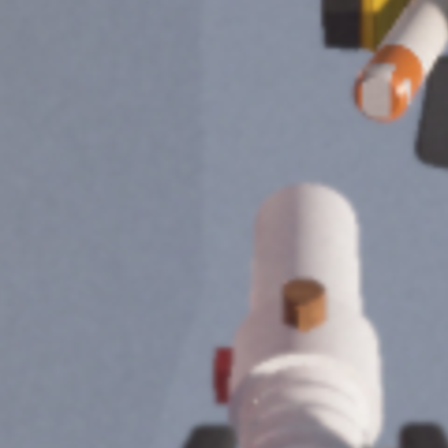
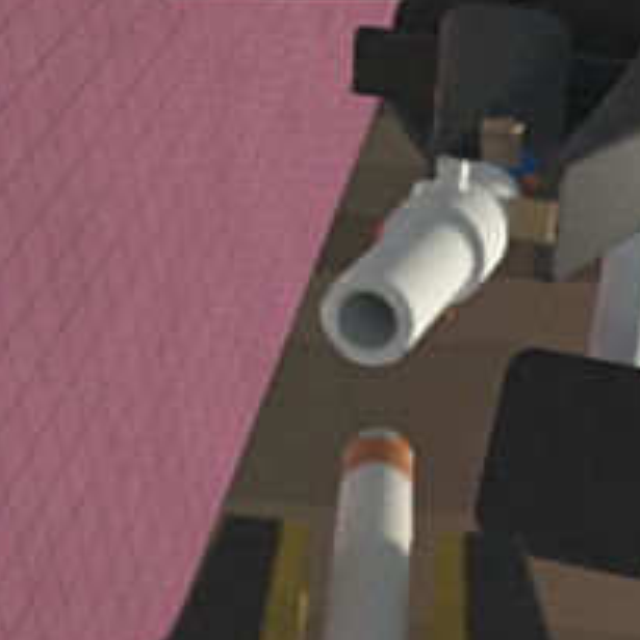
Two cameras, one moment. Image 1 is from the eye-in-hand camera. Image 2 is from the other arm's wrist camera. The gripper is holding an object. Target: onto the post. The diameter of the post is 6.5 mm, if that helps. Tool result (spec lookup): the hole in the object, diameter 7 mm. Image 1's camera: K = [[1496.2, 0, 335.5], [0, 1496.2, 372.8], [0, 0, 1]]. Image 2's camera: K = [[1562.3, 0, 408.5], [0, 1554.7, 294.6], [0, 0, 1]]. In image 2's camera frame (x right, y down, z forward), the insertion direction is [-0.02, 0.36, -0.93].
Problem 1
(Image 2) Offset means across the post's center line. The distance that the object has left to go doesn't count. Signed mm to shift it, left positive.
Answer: -2.4 mm
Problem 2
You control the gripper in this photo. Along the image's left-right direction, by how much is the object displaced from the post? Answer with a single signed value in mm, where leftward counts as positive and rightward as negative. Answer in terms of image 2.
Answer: +2.4 mm
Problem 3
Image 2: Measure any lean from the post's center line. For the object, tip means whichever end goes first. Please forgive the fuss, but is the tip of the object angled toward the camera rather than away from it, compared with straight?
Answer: No
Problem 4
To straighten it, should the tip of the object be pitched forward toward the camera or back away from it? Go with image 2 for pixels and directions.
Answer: The tip should be pitched forward toward the camera.
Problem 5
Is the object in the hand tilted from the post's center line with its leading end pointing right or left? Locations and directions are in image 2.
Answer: left
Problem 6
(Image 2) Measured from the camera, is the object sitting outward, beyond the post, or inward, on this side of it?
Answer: Inward
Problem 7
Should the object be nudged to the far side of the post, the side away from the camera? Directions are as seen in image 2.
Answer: Yes
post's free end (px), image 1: (378, 98)
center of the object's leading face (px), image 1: (305, 226)
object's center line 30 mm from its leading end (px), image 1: (304, 401)
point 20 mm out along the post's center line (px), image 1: (326, 178)
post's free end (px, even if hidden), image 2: (378, 455)
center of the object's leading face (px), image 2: (367, 320)
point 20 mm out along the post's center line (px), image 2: (384, 372)
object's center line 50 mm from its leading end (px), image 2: (492, 190)
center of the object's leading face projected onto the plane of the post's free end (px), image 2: (358, 398)
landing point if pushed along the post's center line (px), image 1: (358, 142)
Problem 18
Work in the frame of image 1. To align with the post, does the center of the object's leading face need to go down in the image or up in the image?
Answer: up
